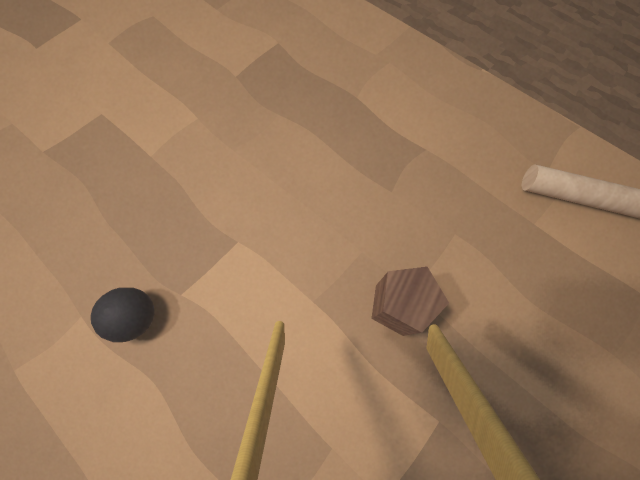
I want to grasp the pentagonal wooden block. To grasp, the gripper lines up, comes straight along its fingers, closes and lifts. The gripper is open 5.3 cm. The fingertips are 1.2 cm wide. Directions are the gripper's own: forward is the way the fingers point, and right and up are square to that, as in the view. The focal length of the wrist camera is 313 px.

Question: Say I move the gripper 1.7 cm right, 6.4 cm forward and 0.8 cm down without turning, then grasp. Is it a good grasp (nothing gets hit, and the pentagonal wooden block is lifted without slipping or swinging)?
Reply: No
